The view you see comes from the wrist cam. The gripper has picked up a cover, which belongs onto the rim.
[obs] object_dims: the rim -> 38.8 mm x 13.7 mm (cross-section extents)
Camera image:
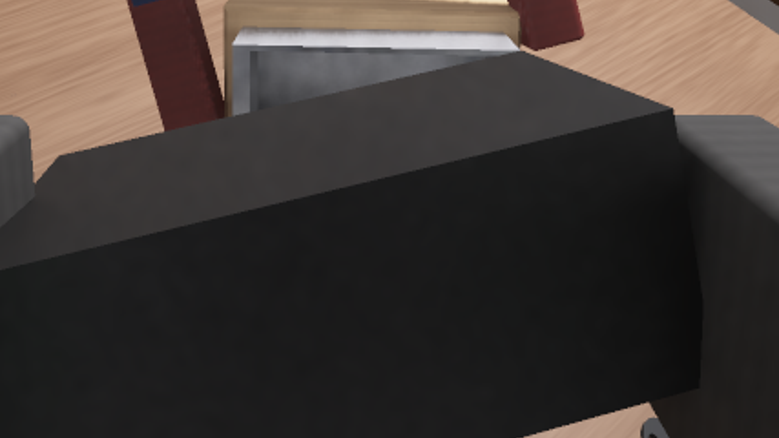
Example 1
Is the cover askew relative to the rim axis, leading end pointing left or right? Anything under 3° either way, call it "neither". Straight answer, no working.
left

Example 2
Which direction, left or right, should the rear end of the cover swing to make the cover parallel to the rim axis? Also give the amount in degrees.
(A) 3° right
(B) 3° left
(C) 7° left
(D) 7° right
C

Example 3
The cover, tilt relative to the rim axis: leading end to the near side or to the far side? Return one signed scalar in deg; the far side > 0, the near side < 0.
6

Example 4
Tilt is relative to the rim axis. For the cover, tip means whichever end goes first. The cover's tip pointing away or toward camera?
away

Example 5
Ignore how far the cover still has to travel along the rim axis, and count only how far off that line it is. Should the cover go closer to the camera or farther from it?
Farther

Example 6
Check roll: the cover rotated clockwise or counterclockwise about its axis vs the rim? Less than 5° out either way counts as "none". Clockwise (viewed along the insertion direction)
counterclockwise

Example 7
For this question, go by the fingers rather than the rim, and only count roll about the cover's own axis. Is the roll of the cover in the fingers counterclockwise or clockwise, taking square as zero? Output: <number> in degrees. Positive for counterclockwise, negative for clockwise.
12

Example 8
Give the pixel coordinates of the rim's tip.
(375, 96)

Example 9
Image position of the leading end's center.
(317, 195)

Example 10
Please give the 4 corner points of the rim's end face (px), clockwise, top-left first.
(232, 44), (520, 50), (514, 146), (232, 141)

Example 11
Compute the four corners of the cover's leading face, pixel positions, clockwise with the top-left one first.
(59, 154), (520, 49), (552, 232), (108, 344)

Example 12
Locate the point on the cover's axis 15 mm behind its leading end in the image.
(336, 259)

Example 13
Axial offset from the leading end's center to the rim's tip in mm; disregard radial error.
33.2 mm

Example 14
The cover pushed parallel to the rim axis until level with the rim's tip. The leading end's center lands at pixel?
(323, 91)

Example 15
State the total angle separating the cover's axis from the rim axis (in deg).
9°
